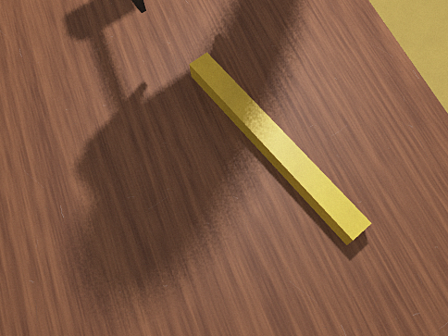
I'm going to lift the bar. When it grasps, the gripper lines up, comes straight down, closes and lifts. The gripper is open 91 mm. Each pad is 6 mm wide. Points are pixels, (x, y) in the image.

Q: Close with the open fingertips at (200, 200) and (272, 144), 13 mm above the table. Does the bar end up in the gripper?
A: No
